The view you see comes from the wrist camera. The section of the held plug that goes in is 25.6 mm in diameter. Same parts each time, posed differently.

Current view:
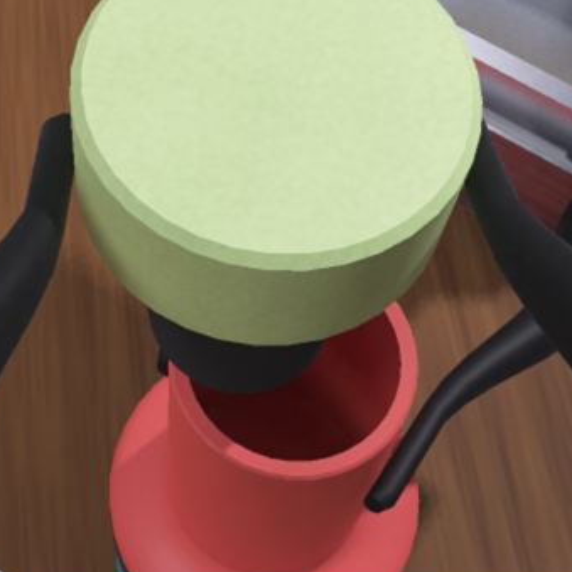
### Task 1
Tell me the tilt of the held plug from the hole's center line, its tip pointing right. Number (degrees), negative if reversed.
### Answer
-1
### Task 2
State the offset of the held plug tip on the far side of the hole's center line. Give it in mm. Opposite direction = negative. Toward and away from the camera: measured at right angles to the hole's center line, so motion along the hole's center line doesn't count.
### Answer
2
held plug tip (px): (239, 305)
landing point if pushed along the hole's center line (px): (236, 332)
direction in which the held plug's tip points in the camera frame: [-0.04, 0.54, 0.84]

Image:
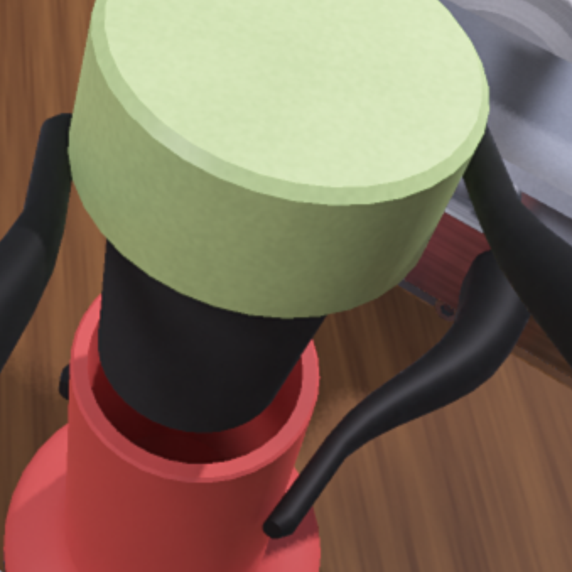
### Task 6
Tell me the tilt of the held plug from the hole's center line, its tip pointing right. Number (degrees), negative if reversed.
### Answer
-5
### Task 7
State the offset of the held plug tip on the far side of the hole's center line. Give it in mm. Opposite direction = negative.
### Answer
-4
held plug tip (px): (191, 349)
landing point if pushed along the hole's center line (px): (184, 391)
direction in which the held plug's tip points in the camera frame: [-0.20, 0.70, 0.69]

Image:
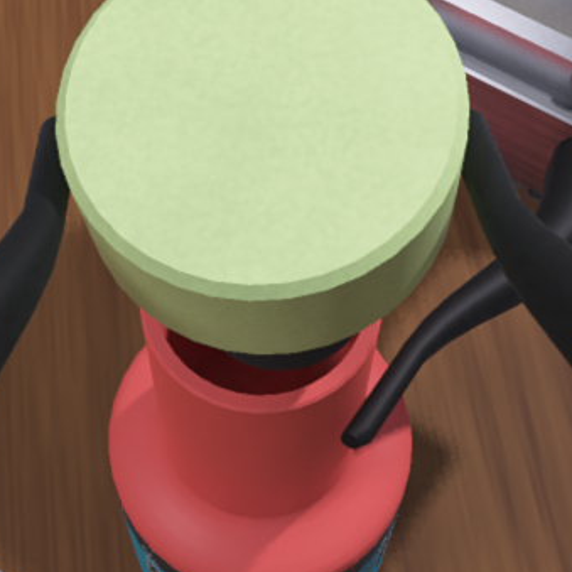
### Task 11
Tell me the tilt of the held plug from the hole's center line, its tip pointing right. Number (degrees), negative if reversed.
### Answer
3
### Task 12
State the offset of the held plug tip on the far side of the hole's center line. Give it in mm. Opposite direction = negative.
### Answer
-2
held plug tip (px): (280, 281)
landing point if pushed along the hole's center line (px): (279, 307)
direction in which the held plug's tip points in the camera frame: [0.10, 0.45, 0.89]

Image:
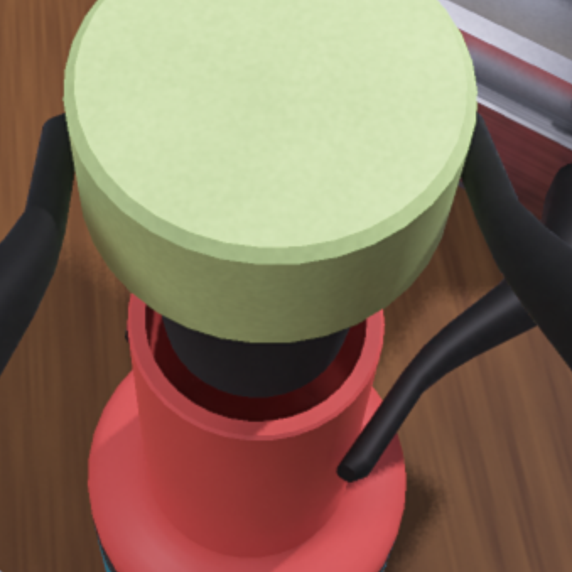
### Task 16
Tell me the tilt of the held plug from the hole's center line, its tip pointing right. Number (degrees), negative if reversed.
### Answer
0
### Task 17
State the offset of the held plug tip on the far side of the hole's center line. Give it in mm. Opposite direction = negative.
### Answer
0
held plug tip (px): (255, 310)
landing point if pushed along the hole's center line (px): (255, 315)
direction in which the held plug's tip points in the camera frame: [0.01, 0.56, 0.83]
